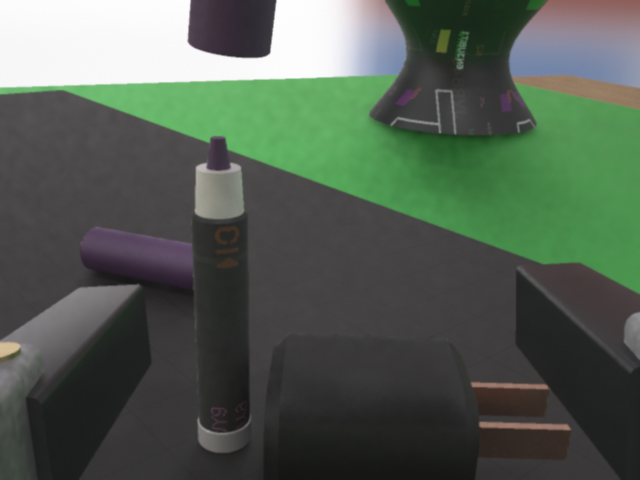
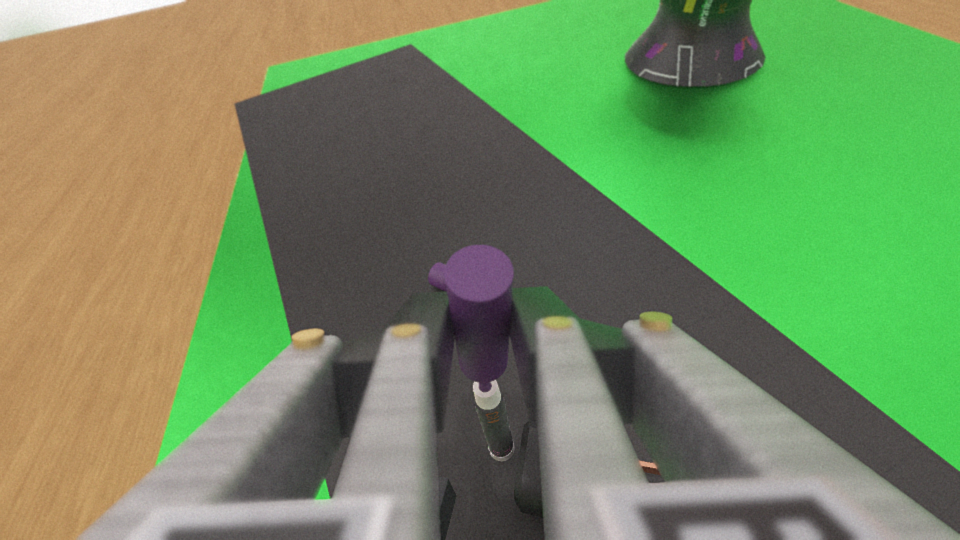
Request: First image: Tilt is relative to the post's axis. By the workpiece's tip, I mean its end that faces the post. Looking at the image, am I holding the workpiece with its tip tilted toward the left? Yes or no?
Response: Yes
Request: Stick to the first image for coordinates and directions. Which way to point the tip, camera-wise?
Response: Toward the camera.
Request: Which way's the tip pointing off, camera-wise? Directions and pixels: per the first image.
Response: Away from the camera.
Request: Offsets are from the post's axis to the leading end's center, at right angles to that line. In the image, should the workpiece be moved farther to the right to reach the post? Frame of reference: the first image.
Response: No
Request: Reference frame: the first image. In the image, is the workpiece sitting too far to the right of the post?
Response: Yes
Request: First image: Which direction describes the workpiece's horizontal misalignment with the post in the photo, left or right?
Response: Right
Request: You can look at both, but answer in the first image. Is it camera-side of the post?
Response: Yes.
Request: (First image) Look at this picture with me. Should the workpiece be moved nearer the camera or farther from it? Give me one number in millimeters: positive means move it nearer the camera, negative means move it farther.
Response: -2.2 mm
